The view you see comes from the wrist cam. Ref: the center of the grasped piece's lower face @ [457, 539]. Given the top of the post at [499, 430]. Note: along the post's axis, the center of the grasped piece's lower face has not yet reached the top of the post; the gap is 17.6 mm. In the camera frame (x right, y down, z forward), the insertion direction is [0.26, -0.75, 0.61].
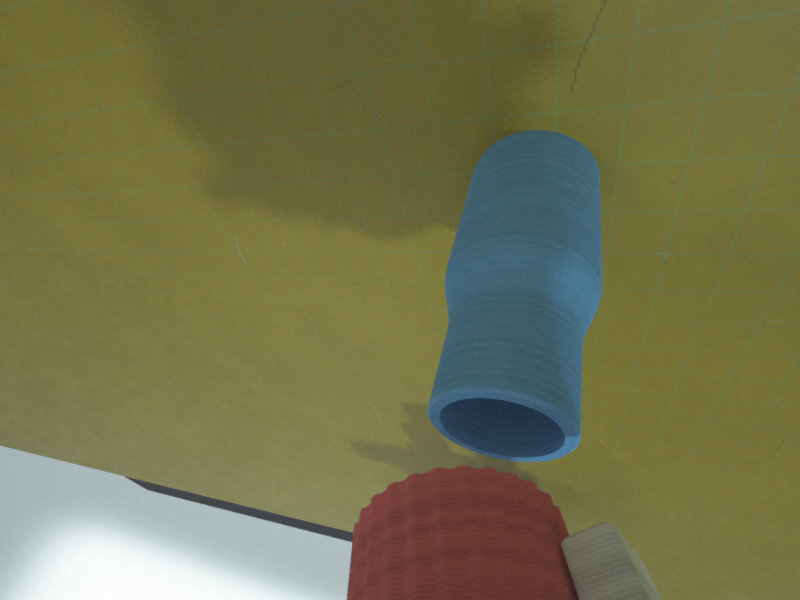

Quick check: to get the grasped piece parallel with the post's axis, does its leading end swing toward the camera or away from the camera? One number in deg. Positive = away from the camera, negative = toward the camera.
-22

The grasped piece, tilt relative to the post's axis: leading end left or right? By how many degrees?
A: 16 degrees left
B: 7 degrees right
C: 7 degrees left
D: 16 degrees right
A

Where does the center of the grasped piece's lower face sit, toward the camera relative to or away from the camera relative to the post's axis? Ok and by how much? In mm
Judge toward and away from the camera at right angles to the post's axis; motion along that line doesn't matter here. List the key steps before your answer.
Leading end at [457, 539], post at [499, 430]
Gap along the axis ≈ 17.6 mm
Pushed straight on, it lands at [475, 433]
Its miss has a component of 8.3 px away from the camera
Scale that way ≈ 2.48 px/mm
Offset = 8.3 / 2.48 = 3.3 mm
Answer: away, 3.3 mm

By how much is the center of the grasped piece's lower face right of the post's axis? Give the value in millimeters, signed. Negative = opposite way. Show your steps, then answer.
Leading end at [457, 539], post at [499, 430]
Gap along the axis ≈ 17.6 mm
Pushed straight on, it lands at [475, 433]
Its miss has a component of 23.1 px left
Scale that way ≈ 5.93 px/mm
Offset = 23.1 / 5.93 = 3.9 mm
Answer: -3.9

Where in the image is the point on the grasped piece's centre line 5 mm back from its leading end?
[461, 572]

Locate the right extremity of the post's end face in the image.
[575, 446]

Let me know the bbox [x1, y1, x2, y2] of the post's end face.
[429, 392, 576, 461]

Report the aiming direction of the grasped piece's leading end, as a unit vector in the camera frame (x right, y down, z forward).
[0.00, -0.47, 0.88]

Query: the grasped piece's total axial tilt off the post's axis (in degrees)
27 degrees
